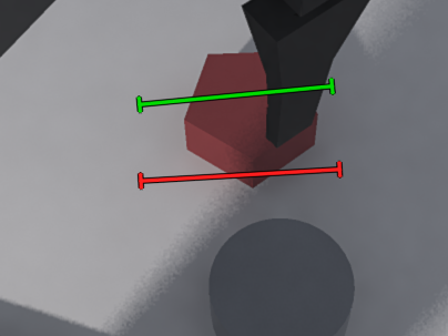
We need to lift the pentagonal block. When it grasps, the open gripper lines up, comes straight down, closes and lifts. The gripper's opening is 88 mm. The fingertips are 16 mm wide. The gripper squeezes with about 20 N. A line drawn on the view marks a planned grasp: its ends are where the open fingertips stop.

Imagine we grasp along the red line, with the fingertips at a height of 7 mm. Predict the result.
A finger catches its edge, and pushes it aside.
